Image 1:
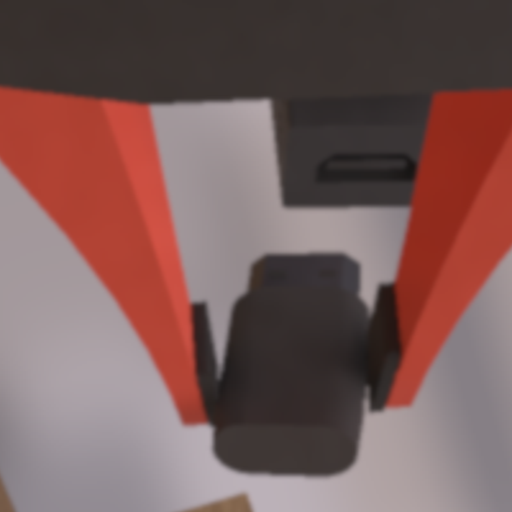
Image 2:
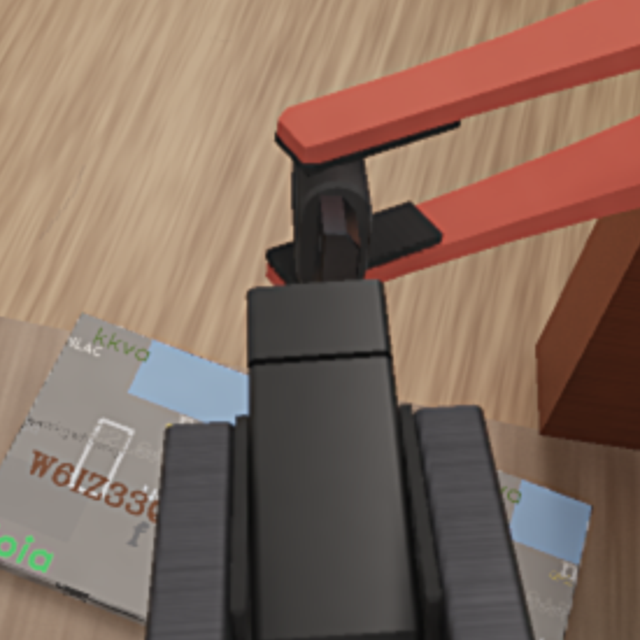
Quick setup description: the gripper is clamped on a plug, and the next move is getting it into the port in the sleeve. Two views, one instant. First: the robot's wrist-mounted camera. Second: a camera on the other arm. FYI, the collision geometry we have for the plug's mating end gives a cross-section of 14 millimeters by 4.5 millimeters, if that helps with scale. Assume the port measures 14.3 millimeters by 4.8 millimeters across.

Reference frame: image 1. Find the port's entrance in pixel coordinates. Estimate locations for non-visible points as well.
[366, 167]

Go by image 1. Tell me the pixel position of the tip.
[305, 265]

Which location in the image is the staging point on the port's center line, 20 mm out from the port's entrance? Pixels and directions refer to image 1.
[384, 258]

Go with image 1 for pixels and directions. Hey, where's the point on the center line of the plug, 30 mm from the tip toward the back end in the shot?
[285, 438]

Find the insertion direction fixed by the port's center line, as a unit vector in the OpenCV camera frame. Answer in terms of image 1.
[0.02, -0.78, 0.63]

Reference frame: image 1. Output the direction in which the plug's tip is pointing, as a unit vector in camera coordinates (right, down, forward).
[0.18, -0.77, 0.61]

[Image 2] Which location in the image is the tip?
[338, 283]

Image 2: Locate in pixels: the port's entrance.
[320, 366]

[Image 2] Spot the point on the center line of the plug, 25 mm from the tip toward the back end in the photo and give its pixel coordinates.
[326, 179]

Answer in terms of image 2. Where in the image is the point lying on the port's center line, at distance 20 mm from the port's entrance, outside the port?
[312, 240]

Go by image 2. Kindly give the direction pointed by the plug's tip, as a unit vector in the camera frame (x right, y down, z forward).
[0.05, 0.45, -0.89]

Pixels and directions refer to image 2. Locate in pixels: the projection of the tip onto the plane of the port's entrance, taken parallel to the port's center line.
[351, 438]

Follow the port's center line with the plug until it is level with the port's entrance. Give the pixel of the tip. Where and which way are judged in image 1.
[291, 152]

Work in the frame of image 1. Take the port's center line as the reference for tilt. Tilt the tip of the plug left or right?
Left

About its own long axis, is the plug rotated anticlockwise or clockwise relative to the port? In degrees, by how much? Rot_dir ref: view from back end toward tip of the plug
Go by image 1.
Anticlockwise, 7 degrees

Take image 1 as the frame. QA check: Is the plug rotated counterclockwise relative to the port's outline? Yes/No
Yes

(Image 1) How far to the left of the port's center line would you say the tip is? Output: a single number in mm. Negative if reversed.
10.0

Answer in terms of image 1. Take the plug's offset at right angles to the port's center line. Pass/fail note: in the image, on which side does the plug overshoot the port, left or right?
Left

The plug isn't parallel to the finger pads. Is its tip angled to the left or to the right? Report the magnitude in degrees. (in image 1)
Right, 9 degrees

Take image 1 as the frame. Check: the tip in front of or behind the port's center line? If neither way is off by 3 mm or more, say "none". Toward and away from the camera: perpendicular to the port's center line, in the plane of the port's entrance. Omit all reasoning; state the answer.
In front

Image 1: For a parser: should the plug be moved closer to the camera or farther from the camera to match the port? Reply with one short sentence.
It should be moved farther from the camera.
